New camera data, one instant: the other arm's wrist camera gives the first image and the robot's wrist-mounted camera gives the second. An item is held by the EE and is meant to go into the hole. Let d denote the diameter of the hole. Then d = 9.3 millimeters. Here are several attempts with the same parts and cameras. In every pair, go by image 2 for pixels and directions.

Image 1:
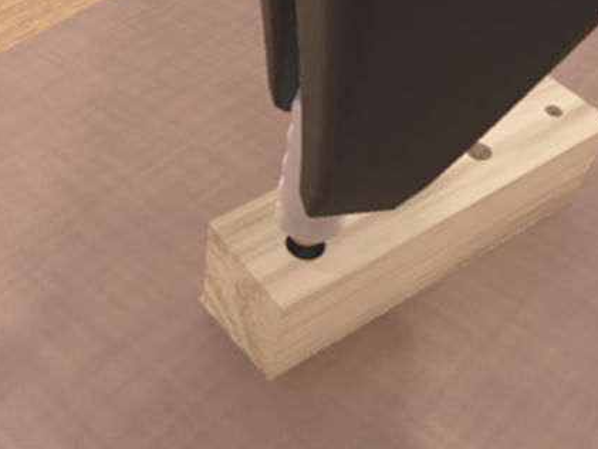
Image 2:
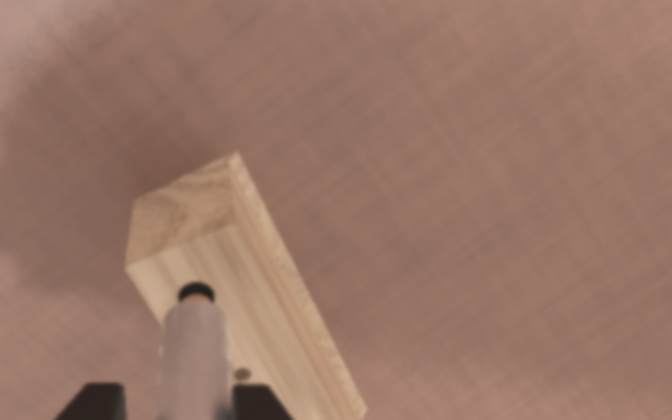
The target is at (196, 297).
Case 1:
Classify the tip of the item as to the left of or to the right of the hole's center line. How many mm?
0.0 mm
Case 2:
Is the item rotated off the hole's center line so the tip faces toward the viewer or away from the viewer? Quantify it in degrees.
away, 0.1°
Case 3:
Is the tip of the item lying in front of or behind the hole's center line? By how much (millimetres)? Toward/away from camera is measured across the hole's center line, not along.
in front, 0.4 mm

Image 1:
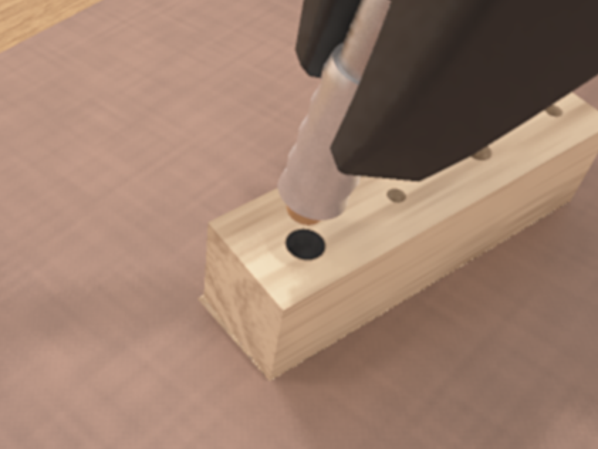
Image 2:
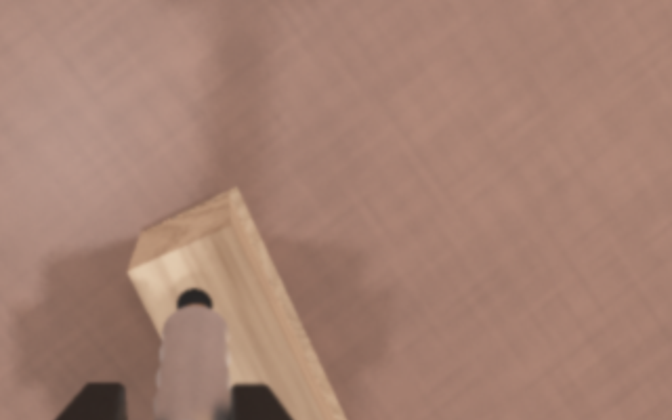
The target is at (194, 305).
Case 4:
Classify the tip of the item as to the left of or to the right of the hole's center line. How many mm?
right, 0.7 mm
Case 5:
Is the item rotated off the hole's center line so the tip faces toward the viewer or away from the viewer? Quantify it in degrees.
toward, 10.0°
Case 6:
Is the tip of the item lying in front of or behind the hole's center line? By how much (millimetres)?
in front, 1.6 mm

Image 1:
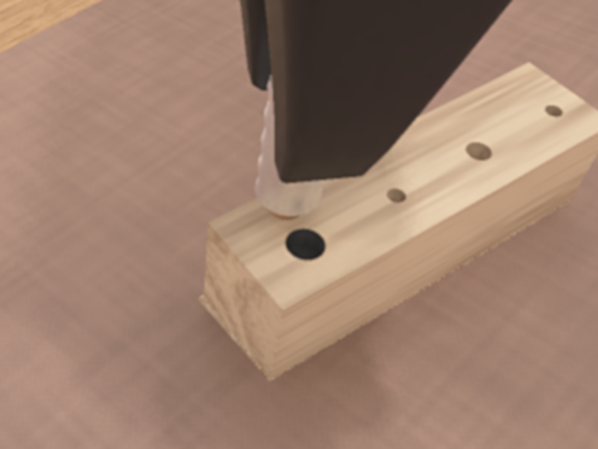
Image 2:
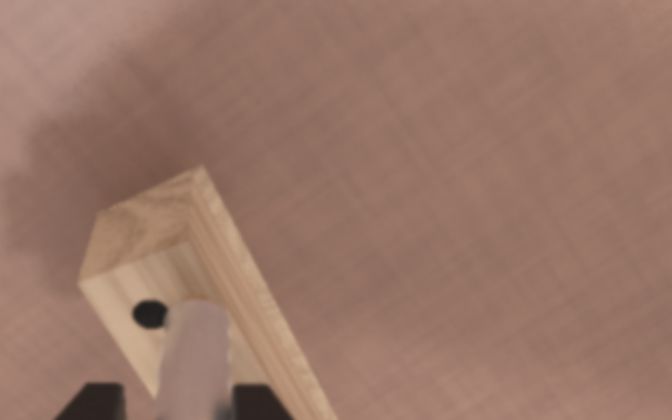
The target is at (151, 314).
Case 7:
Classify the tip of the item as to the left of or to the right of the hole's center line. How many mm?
right, 10.8 mm
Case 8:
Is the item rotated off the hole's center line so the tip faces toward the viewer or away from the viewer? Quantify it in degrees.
toward, 0.2°
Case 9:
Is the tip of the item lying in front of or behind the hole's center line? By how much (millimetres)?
in front, 3.2 mm

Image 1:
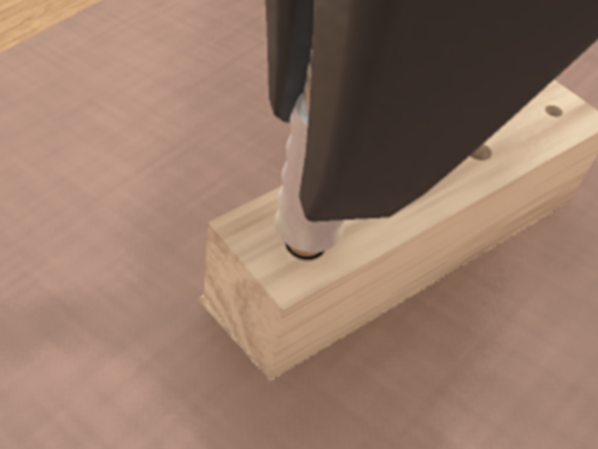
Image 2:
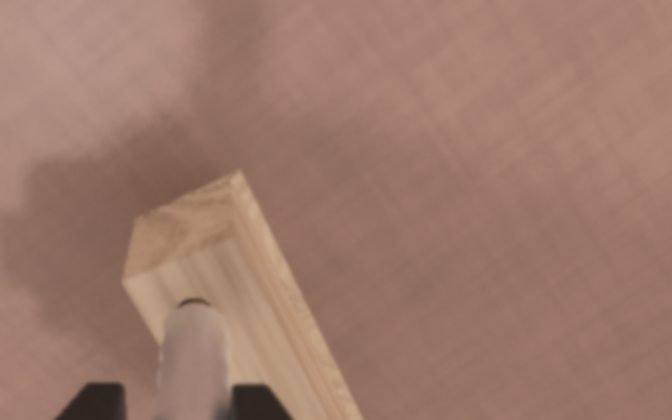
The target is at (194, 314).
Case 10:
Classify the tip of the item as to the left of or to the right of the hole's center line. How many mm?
right, 0.5 mm
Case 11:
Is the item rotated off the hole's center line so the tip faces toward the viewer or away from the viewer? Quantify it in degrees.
toward, 0.2°
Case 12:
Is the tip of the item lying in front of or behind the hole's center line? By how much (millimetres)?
0.0 mm
